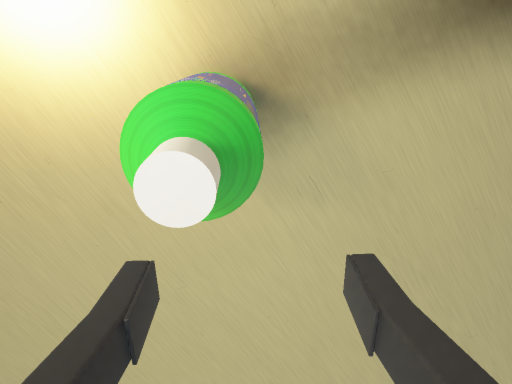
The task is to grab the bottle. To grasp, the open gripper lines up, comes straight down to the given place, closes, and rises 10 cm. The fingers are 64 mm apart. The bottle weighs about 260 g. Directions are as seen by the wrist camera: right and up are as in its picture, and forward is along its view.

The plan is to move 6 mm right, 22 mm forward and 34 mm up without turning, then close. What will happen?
A finger hits the bottle on the way in.
